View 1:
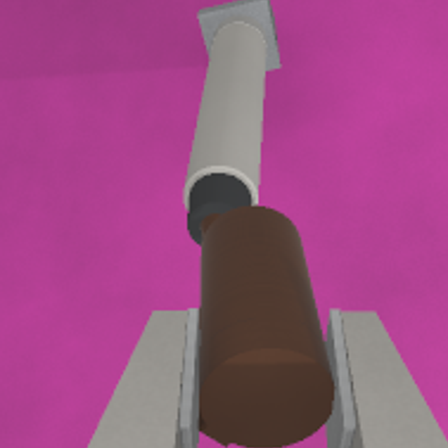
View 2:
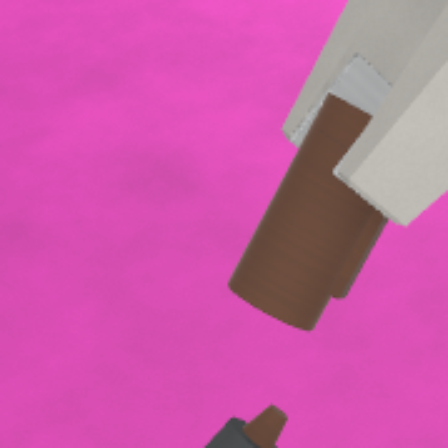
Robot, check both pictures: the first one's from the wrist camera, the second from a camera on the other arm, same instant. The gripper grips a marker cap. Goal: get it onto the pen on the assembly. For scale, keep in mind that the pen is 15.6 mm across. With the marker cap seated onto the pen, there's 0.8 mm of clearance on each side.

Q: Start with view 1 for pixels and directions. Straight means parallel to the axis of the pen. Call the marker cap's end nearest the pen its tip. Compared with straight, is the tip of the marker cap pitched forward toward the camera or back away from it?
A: The tip is pitched back away from the camera.
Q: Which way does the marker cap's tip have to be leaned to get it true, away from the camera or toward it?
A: Toward
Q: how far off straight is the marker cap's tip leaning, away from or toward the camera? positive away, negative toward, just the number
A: +8°
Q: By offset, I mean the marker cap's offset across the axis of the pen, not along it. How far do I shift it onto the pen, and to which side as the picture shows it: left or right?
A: 8 mm to the left
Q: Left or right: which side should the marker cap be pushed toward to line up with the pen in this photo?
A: left
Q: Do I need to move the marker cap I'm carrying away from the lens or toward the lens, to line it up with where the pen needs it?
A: I need to move it away from the lens.
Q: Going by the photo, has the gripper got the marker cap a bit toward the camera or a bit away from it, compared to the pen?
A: A bit toward the camera, 13 mm.
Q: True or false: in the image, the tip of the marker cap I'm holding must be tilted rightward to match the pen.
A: True
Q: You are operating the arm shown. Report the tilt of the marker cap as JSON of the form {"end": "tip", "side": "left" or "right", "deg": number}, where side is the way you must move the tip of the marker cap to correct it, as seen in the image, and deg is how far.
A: {"end": "tip", "side": "right", "deg": 4}
